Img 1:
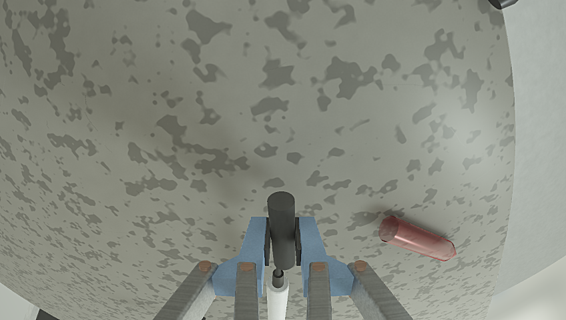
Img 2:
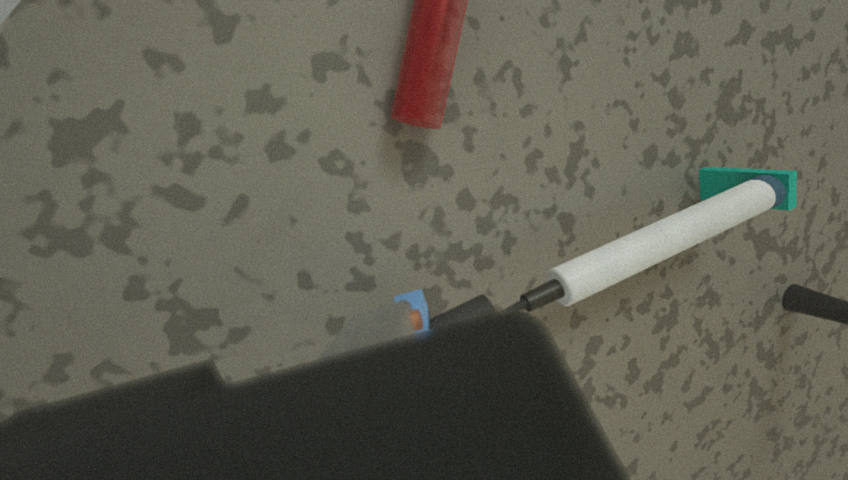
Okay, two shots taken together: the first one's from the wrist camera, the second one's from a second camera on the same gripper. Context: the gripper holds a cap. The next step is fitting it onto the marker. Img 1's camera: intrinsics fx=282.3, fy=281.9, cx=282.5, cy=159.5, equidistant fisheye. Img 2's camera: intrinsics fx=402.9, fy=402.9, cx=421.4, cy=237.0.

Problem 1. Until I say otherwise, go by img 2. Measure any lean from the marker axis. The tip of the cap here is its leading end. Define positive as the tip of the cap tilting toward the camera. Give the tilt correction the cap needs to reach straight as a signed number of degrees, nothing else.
-5
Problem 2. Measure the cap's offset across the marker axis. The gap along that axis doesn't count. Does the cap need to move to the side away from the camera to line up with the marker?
Yes
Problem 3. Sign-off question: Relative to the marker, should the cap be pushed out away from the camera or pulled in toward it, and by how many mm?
Out away from the camera, 1 mm
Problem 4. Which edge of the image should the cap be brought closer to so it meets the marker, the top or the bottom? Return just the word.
bottom
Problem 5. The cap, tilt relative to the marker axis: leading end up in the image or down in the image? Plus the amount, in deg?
up, 1 degree
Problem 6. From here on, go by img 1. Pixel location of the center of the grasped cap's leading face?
(284, 261)
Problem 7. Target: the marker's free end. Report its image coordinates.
(278, 265)
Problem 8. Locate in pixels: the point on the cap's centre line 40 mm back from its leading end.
(281, 210)
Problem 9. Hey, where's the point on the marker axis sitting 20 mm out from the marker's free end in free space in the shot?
(279, 246)
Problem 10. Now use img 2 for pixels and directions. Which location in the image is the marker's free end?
(502, 313)
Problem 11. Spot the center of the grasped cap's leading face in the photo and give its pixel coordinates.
(490, 309)
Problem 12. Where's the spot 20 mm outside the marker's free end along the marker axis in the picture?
(449, 338)
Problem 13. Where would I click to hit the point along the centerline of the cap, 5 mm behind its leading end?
(476, 316)
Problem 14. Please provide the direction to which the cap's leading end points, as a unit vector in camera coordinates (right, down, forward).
[0.90, -0.39, 0.19]
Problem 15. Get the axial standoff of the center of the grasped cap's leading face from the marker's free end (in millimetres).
4 mm
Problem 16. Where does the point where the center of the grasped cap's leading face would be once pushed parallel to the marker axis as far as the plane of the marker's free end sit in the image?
(500, 305)
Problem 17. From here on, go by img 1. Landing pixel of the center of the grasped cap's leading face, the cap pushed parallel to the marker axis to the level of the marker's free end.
(284, 264)
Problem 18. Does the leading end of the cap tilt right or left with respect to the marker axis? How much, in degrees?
right, 4 degrees
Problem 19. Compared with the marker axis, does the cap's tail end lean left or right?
left
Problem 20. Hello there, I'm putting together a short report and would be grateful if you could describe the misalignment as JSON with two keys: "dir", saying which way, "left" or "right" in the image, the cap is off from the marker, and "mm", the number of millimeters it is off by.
{"dir": "right", "mm": 3}
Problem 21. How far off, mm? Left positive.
-3 mm
